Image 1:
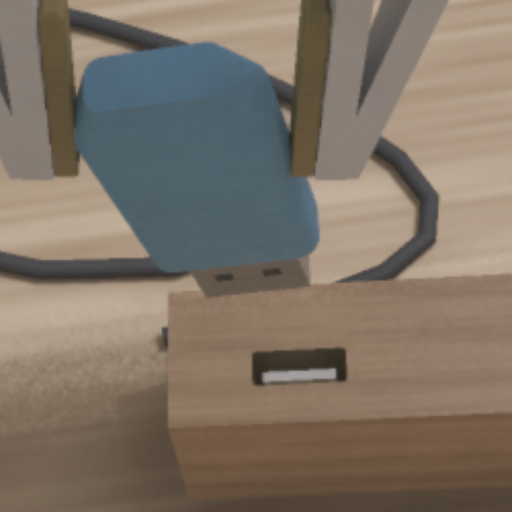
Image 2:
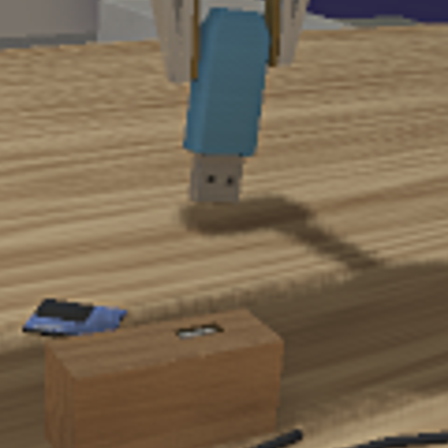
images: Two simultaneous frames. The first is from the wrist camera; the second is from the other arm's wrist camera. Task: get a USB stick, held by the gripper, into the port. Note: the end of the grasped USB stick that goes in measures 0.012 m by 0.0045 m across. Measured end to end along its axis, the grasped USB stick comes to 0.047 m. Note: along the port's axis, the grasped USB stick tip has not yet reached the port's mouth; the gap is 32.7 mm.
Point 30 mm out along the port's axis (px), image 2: [207, 218]
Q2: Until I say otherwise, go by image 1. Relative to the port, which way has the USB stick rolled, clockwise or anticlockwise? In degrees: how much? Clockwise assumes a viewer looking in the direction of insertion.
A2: Anticlockwise, 0.1 deg
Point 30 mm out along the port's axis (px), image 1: [288, 255]
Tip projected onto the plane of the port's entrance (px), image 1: [273, 393]
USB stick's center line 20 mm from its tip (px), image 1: [219, 202]
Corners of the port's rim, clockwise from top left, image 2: [172, 330], [216, 323], [225, 331], [181, 339]
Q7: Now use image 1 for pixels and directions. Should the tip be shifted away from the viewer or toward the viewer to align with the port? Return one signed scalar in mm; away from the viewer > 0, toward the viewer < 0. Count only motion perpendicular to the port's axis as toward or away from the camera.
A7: 3
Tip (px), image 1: [257, 274]
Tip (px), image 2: [213, 201]
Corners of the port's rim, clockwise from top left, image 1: [251, 351], [345, 347], [347, 381], [252, 386]
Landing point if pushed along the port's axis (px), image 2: [204, 322]
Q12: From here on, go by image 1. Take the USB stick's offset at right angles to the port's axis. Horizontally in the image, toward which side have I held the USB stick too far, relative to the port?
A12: The left.
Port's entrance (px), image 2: [199, 331]
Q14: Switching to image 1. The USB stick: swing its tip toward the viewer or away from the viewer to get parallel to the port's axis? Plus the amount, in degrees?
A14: Toward, 6.4 deg
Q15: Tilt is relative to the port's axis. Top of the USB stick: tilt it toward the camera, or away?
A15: Away
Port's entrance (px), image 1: [299, 366]
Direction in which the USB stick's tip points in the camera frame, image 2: [-0.13, 0.98, 0.12]
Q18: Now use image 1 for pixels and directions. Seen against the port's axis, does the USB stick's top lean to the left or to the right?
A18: Left
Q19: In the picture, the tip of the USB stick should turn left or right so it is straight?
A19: left
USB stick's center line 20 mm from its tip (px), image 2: [223, 119]
